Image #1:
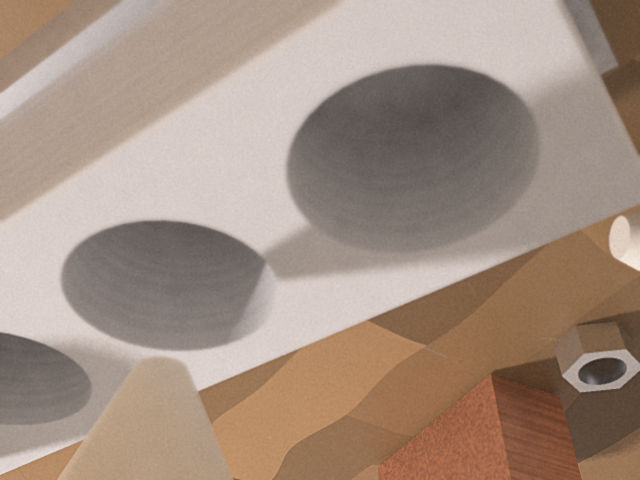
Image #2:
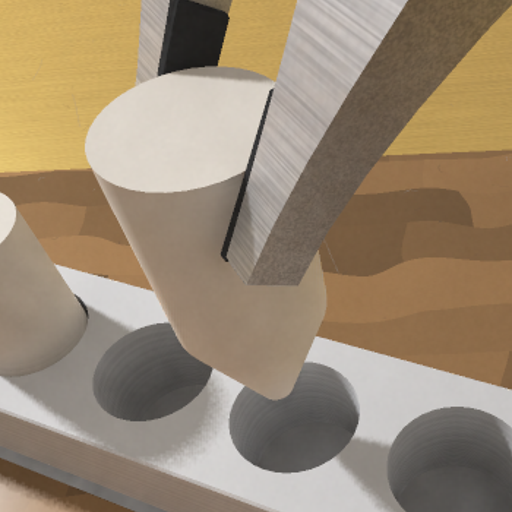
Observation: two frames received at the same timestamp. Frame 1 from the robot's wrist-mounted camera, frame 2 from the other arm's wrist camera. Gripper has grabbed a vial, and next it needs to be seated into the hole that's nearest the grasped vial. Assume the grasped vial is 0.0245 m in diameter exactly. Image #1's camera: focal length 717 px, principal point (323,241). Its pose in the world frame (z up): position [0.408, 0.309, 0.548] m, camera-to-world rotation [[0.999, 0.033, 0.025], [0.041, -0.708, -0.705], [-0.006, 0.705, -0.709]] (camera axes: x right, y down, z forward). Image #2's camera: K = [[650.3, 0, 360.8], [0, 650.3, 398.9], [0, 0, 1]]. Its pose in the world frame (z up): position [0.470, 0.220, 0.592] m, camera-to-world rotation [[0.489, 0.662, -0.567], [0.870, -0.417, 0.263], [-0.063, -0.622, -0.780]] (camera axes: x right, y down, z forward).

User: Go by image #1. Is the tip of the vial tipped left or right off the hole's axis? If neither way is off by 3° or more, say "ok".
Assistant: ok
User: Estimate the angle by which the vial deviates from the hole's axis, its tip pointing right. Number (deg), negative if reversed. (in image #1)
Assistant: -1
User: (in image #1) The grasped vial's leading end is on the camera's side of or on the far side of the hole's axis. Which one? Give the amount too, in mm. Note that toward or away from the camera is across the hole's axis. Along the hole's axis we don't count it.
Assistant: 1 mm to the far side
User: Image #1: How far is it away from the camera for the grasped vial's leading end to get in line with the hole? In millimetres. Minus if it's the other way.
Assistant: -1
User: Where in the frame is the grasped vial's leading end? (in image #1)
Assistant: (161,370)
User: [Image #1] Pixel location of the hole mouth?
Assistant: (171,292)
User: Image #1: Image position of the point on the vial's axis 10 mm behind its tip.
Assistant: (152,452)
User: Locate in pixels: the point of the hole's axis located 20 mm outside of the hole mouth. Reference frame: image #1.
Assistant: (152,444)
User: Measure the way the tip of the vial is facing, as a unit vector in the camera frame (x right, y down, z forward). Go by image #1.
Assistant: [-0.05, -0.75, 0.66]
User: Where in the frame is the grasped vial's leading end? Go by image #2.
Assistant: (277,386)
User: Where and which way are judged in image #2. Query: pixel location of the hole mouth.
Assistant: (294,414)
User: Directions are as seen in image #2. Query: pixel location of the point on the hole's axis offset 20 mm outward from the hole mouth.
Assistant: (273,351)
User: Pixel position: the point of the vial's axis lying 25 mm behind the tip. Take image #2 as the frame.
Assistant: (245,293)
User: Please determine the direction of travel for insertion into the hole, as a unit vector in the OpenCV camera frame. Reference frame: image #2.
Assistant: [0.09, 0.56, 0.82]
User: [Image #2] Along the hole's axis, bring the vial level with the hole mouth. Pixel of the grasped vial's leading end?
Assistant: (287,416)
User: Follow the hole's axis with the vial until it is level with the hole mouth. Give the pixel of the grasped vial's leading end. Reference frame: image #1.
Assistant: (170,299)
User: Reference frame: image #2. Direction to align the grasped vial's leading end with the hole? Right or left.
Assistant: Right
